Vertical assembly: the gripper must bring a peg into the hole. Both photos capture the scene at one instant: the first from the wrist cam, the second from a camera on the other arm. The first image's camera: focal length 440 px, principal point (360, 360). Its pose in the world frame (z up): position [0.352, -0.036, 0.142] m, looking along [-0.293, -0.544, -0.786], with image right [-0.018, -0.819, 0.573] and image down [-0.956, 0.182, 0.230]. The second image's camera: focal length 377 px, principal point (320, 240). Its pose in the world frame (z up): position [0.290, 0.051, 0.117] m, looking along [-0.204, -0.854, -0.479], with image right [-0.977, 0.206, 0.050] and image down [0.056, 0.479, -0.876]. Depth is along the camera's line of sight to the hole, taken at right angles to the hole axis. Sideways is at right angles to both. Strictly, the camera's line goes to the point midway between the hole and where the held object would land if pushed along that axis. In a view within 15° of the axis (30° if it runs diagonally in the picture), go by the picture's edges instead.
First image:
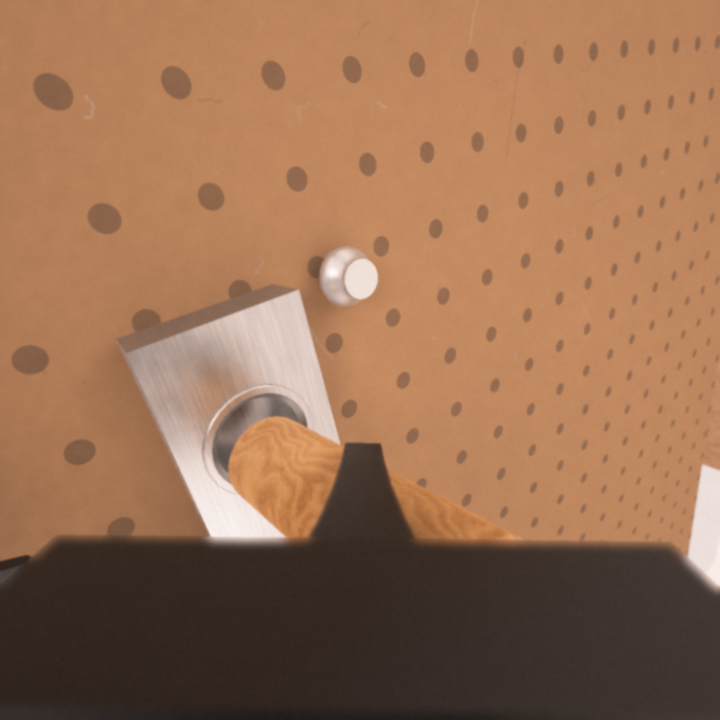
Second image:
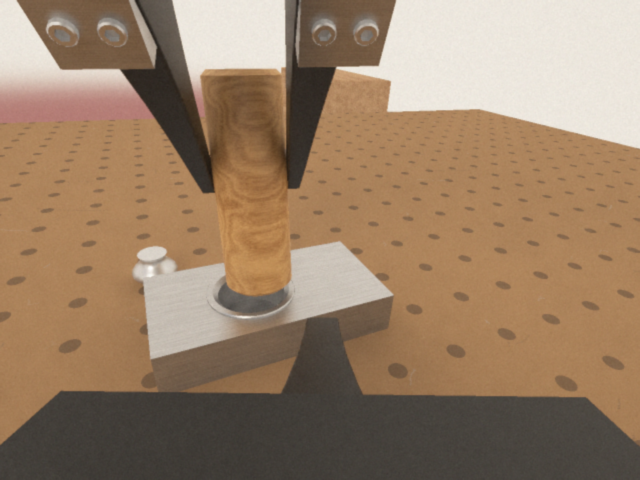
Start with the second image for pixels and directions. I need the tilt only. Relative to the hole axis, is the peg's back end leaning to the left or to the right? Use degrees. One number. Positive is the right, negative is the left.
-3

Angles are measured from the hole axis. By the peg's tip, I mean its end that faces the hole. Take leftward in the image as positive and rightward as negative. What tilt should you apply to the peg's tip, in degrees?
3°

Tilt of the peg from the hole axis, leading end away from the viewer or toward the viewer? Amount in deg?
toward, 5°

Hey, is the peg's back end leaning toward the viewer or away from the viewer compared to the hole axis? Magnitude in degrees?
away, 5°

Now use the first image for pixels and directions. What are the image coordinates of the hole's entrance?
(263, 441)

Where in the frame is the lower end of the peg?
(267, 457)

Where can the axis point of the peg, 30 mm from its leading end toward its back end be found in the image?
(323, 495)

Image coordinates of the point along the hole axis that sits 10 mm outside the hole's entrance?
(276, 454)

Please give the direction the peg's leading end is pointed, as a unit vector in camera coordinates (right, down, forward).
[-0.64, -0.17, 0.75]

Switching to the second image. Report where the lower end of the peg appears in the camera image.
(259, 281)

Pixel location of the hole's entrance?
(251, 288)

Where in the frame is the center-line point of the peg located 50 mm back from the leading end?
(249, 164)

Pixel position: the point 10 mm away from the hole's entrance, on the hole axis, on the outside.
(250, 268)

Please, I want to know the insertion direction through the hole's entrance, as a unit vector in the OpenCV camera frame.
[-0.05, 0.88, 0.48]

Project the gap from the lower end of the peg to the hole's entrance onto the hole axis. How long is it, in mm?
3.7 mm

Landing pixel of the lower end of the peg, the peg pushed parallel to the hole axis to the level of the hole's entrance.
(260, 288)

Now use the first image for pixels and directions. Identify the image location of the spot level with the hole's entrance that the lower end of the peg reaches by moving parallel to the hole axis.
(262, 452)

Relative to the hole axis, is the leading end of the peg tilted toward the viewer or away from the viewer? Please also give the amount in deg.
toward, 1°

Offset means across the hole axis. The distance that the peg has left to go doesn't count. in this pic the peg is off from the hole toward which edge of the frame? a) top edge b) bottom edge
b

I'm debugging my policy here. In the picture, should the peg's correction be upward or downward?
Upward
